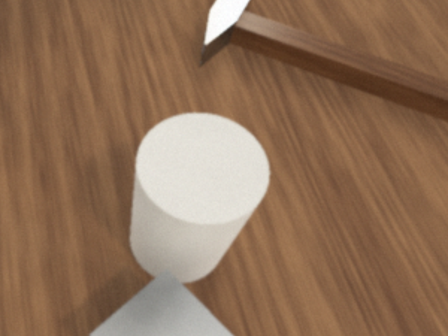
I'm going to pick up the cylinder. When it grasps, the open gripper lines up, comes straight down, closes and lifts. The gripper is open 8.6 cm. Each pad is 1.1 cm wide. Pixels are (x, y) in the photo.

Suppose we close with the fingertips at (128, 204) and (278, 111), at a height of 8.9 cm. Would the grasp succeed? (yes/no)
no
